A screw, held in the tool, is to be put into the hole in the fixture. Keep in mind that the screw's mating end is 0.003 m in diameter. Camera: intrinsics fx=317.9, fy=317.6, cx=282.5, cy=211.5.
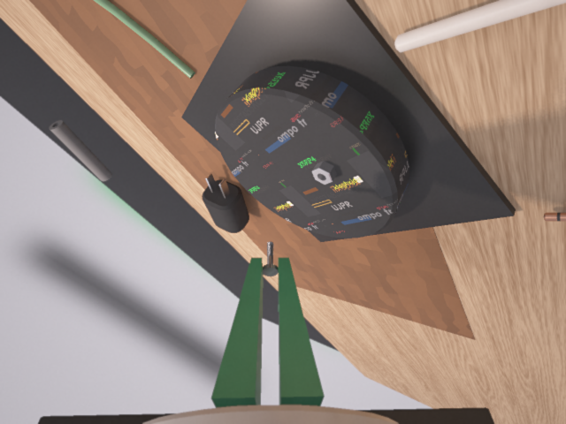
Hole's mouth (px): (321, 177)
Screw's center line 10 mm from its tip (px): (270, 260)
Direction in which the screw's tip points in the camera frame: [-0.02, -0.71, 0.70]
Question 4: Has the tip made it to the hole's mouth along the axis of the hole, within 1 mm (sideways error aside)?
No
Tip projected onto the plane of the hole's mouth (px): (303, 191)
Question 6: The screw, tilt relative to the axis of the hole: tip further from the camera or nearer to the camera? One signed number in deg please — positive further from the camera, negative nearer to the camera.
+24
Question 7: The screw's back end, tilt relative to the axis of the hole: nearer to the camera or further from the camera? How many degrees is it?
Nearer, 24°
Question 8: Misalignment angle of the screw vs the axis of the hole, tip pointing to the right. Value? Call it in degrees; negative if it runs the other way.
-25
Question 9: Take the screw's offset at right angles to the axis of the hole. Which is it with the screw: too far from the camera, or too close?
Too far from the camera, 19.3 mm.
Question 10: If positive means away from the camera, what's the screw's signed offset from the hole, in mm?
+19.3 mm
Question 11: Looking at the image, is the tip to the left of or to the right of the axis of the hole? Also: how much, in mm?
Left, 3.9 mm
